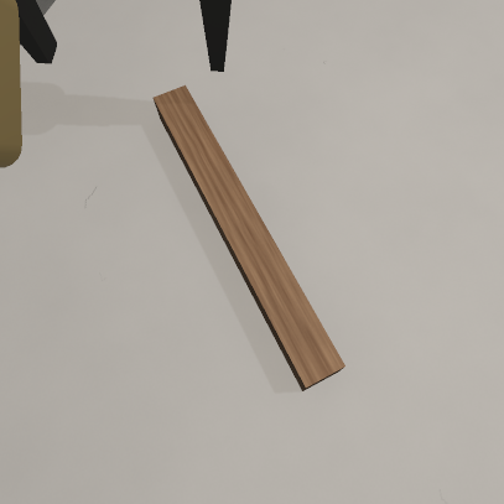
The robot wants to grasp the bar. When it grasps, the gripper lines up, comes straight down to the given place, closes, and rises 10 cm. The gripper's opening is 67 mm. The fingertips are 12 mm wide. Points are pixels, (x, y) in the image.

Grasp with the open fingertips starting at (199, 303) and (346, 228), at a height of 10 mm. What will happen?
It's held firmly, and lifts cleanly.
